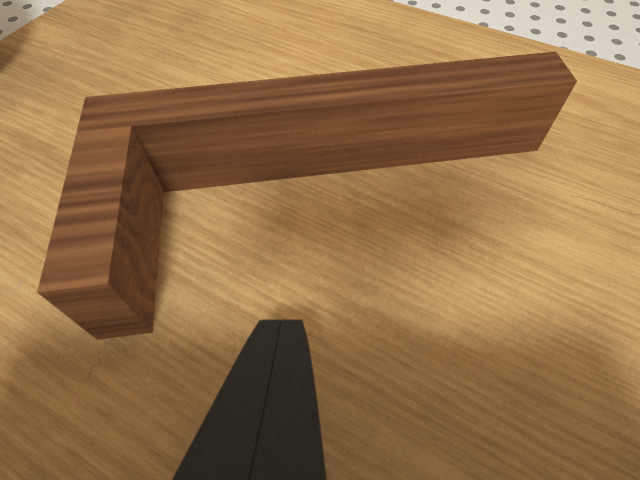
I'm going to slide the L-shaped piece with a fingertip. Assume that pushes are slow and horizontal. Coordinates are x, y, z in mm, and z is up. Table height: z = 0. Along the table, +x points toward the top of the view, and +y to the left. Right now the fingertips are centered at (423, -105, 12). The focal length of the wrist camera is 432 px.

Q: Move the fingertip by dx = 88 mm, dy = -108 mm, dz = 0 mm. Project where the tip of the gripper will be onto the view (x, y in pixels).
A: (606, 88)

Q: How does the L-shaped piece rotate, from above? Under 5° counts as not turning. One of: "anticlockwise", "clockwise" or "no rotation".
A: no rotation

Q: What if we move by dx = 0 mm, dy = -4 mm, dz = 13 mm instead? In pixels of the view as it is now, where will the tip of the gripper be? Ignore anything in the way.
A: (294, 314)

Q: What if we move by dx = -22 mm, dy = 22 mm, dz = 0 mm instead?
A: (173, 437)

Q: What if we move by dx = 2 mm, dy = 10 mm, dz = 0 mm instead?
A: (238, 330)

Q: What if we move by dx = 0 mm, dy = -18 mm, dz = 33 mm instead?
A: (372, 266)

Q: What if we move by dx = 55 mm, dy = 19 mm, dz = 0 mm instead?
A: (228, 164)

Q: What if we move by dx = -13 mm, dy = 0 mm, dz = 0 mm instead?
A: (279, 393)
